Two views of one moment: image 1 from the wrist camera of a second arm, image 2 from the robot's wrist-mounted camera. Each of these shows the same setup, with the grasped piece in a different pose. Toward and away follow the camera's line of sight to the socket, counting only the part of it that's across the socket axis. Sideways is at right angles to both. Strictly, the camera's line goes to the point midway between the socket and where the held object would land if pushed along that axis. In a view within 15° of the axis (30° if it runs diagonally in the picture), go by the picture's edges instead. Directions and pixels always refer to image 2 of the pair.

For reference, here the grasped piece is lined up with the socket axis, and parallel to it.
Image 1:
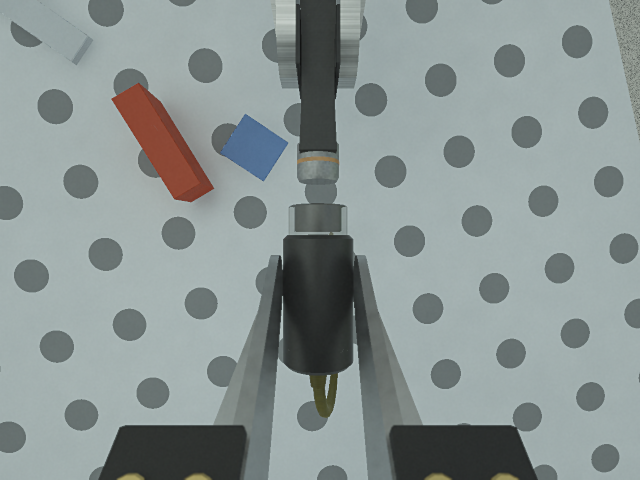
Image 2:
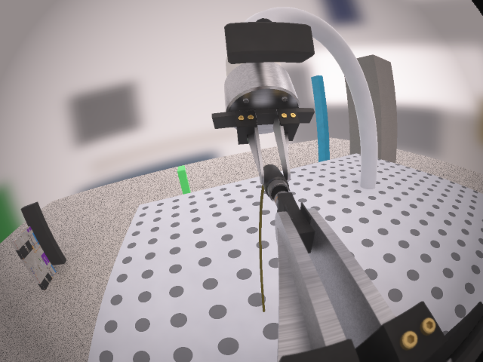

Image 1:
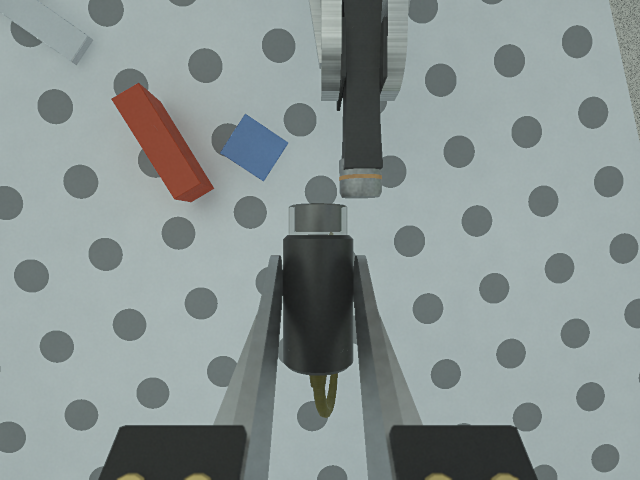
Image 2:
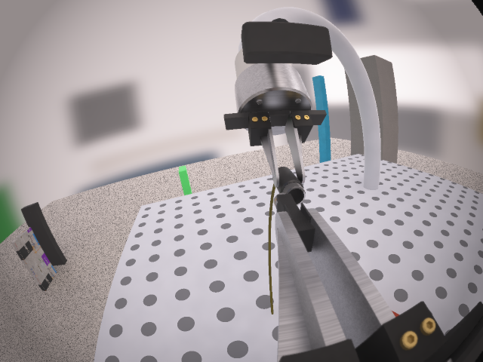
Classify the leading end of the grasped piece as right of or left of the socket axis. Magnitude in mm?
10.0 mm left
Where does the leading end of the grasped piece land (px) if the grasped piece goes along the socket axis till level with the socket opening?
(280,198)

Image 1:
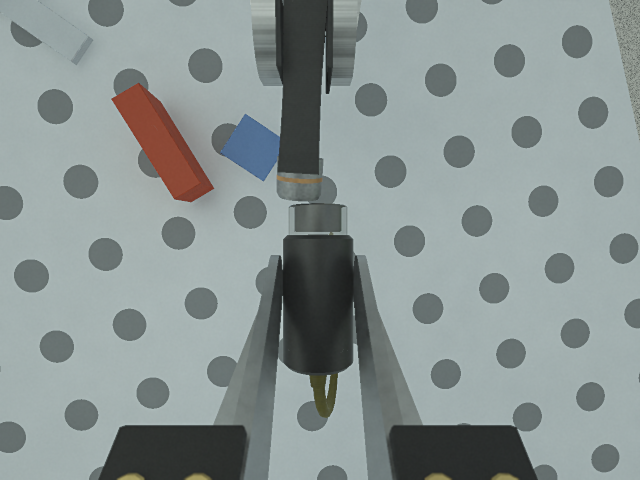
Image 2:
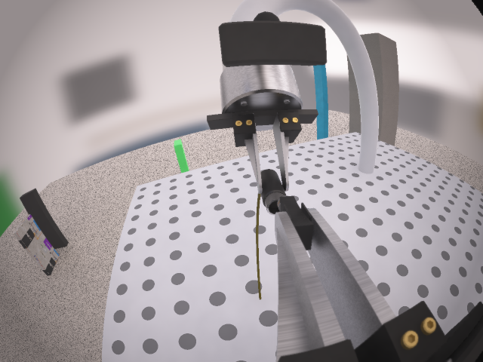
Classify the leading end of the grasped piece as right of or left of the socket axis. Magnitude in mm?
6.3 mm right
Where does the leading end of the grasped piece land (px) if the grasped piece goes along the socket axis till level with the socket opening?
(284,201)

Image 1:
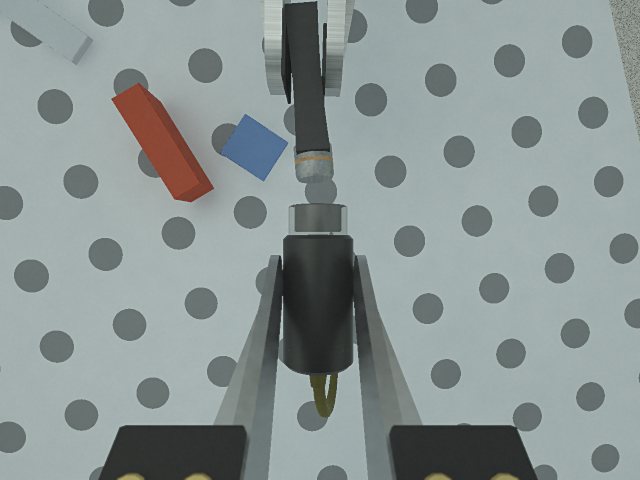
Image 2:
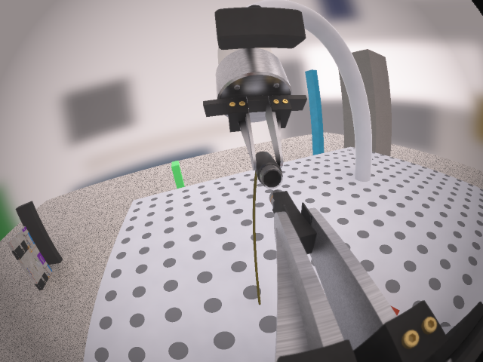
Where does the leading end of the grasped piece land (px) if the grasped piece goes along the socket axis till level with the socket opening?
(273,190)

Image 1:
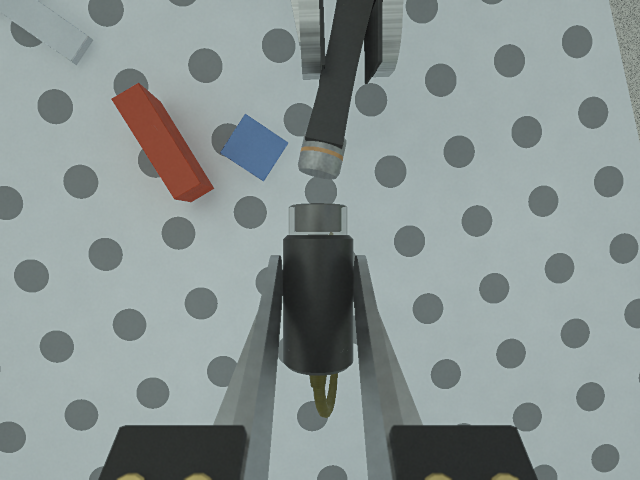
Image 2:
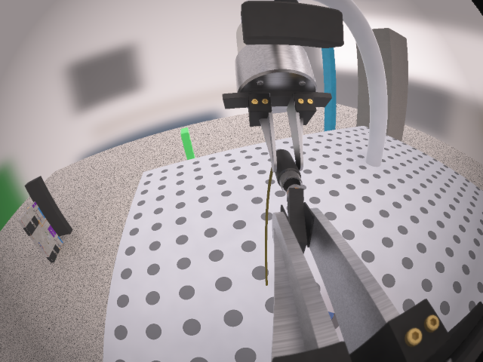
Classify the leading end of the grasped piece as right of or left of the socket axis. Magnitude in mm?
0.9 mm right
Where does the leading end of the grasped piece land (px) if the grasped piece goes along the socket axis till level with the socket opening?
(292,183)
